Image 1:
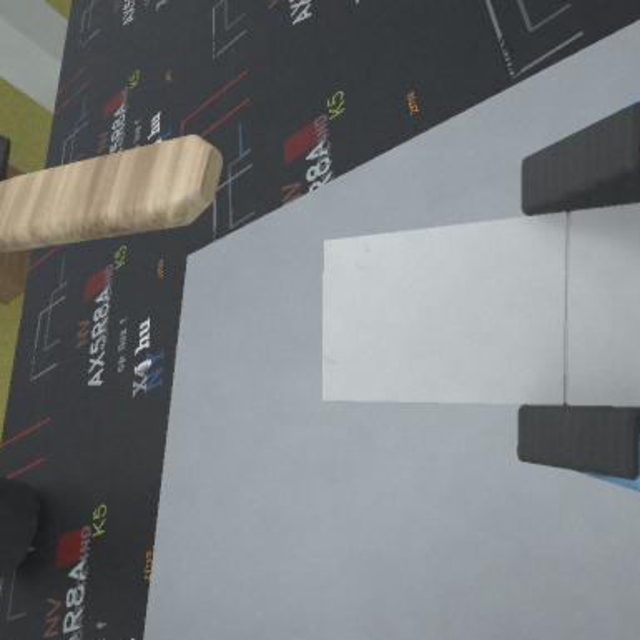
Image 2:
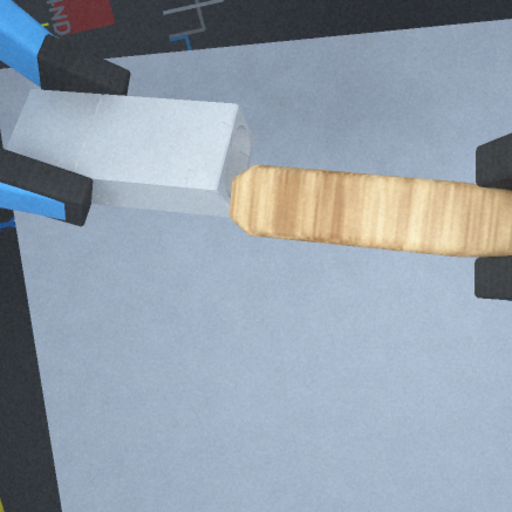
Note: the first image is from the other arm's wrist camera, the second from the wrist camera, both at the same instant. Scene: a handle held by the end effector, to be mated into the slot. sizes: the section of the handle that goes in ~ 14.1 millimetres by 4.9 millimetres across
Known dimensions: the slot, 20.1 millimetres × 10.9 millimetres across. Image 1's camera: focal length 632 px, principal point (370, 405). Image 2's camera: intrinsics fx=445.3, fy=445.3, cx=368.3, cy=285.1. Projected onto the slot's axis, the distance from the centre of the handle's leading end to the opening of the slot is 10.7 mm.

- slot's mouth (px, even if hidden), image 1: (345, 325)
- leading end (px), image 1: (211, 175)
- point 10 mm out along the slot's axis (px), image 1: (294, 327)
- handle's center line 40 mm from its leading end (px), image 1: (32, 210)
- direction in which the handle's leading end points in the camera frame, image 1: [0.88, 0.02, -0.47]
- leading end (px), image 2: (233, 198)
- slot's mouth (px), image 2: (238, 162)
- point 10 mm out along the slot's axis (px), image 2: (275, 166)
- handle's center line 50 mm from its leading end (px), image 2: (488, 222)
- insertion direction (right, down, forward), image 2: [-0.99, -0.11, 0.10]
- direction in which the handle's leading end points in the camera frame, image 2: [-0.99, -0.11, 0.10]
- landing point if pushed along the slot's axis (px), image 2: (183, 193)
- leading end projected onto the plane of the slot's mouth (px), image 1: (272, 163)

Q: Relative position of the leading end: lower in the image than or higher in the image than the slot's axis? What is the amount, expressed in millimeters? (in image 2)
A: lower, 7.9 mm

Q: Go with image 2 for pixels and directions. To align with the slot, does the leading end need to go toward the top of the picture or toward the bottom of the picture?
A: up

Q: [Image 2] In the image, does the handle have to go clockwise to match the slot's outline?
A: Yes.

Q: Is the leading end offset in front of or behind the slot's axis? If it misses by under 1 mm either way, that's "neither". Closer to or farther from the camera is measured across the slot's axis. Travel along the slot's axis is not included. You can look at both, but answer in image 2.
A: in front

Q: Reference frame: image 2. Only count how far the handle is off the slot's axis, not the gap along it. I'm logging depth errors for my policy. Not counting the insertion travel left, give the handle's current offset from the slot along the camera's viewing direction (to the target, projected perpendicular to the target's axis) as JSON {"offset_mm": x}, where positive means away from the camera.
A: {"offset_mm": -26.8}

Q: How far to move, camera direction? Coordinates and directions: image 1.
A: 14.3 mm away from the camera.

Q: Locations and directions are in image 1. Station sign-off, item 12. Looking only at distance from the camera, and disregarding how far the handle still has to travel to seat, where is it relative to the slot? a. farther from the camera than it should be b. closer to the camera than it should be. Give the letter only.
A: b
